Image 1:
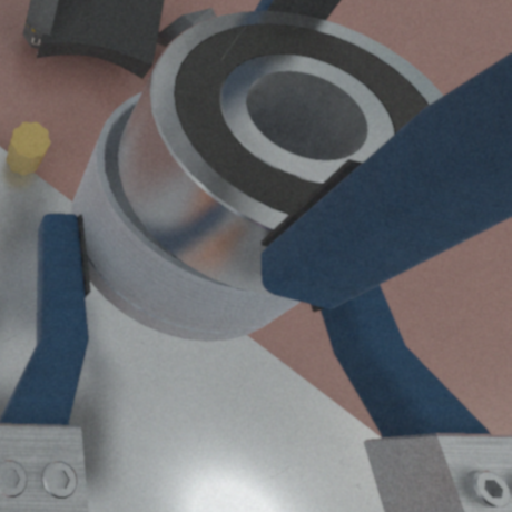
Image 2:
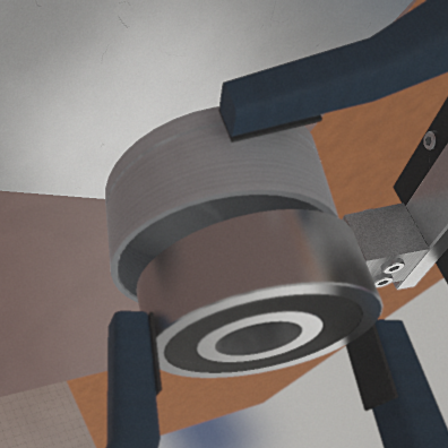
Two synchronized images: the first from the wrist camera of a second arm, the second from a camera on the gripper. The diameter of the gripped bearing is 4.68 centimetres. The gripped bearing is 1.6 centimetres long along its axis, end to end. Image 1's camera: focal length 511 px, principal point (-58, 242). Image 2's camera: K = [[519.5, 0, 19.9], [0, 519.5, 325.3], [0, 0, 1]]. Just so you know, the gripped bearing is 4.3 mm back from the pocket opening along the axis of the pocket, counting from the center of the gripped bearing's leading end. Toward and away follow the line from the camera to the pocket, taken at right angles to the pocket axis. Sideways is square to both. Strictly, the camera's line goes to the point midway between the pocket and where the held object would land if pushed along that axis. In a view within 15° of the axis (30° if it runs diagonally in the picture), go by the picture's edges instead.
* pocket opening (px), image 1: (228, 173)
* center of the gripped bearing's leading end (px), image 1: (248, 175)
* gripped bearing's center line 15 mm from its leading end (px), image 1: (300, 119)
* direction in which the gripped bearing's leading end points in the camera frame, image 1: [-0.01, 0.46, 0.89]
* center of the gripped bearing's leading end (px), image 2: (239, 274)
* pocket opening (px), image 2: (219, 262)
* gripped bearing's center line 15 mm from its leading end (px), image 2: (255, 333)
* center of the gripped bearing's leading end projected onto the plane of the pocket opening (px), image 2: (236, 259)
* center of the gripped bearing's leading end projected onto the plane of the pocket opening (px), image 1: (236, 189)
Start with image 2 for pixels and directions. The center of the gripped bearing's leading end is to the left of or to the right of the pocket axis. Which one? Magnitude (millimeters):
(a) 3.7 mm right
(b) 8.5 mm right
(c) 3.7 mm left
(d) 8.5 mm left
a
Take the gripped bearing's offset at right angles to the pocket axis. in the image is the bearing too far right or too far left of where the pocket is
too far right
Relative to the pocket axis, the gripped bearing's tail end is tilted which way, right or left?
right
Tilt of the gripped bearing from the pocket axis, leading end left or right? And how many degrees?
left, 4°
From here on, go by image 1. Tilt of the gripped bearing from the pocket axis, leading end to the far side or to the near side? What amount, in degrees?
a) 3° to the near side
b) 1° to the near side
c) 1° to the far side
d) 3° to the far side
d
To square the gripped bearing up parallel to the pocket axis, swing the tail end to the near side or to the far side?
far side
